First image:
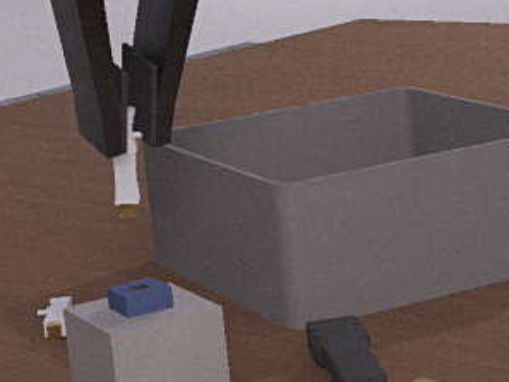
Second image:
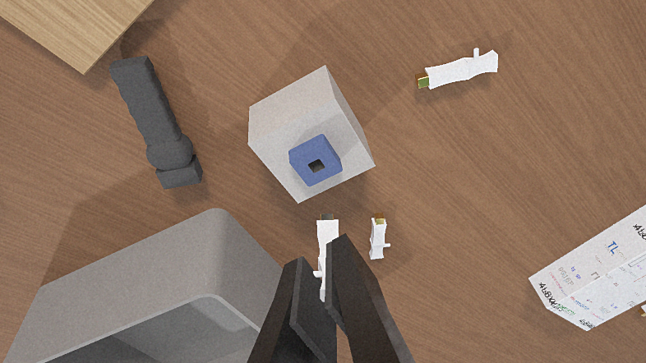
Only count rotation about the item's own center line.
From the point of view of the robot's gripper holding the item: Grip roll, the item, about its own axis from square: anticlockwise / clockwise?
clockwise
